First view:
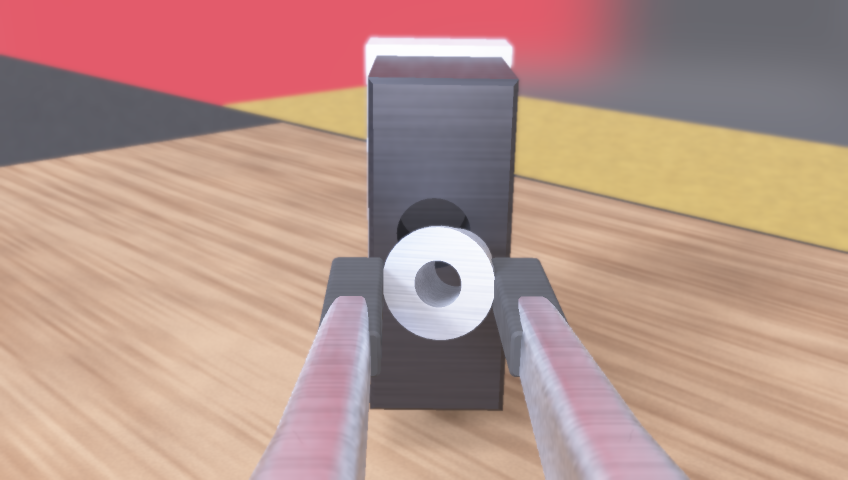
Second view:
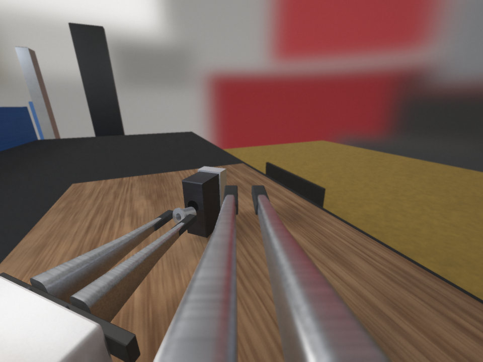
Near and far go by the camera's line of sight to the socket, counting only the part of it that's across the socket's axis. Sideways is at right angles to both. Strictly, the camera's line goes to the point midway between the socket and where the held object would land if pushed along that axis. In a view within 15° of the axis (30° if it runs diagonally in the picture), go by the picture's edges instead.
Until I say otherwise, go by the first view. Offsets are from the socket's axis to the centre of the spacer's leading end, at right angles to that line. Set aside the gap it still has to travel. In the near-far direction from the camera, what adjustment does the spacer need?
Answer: Move it nearer the camera.
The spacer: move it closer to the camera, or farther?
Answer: Closer
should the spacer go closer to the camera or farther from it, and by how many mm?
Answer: closer to the camera, 4 mm
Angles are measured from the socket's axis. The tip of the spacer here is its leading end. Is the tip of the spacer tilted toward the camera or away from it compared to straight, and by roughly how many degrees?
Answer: Away from the camera, 12°
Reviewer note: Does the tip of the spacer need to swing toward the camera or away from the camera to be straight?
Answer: The tip needs to swing 12° toward the camera.
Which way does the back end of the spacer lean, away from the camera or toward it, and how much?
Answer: Toward the camera, 12 degrees.
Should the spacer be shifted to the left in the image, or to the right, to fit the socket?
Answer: It should be shifted to the left.
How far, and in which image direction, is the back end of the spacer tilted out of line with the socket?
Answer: 10° to the left
